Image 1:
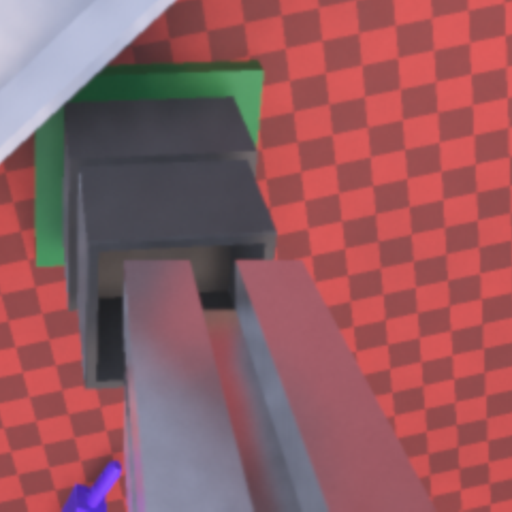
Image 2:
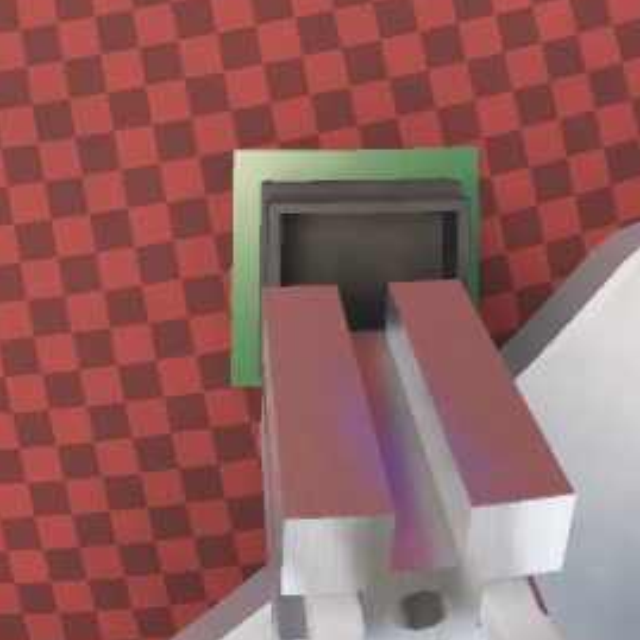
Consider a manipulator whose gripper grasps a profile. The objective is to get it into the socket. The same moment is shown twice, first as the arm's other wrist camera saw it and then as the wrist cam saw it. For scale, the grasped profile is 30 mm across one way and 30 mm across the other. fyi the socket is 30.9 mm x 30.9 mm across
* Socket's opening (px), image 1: (179, 314)
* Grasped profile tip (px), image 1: (212, 349)
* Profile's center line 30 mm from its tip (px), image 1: (247, 485)
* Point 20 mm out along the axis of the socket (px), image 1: (201, 413)
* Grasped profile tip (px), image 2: (358, 366)
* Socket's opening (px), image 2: (368, 299)
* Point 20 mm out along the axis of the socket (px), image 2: (376, 319)
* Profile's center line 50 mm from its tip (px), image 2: (411, 572)
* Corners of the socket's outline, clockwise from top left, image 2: (278, 213), (458, 210), (455, 381), (276, 384)
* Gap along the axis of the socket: 15.6 mm
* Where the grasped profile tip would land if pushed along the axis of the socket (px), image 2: (353, 347)
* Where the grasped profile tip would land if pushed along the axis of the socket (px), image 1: (193, 276)
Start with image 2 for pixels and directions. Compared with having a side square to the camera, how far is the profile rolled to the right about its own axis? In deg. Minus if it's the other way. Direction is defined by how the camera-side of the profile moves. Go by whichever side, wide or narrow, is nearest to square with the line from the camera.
14
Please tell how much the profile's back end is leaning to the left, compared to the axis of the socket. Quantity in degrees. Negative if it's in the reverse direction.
-4
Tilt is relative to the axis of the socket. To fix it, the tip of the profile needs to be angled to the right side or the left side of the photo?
It needs to be angled to the right side.
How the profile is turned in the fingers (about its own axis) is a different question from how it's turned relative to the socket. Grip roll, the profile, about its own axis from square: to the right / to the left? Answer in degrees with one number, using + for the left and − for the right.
0
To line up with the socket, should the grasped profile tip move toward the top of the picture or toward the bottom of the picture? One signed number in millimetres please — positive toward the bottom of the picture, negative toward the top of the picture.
-8.5
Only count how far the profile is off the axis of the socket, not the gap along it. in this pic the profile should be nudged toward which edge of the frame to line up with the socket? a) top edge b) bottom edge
a
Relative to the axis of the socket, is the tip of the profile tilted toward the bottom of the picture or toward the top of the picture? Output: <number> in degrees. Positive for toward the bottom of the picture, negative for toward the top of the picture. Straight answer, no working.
-17
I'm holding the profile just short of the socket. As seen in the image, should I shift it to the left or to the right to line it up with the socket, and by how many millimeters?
To the right, 2.5 mm
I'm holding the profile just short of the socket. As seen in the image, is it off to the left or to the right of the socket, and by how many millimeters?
To the left, 2.5 mm
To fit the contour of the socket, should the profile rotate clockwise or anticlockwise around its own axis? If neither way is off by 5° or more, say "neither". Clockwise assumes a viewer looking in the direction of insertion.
neither
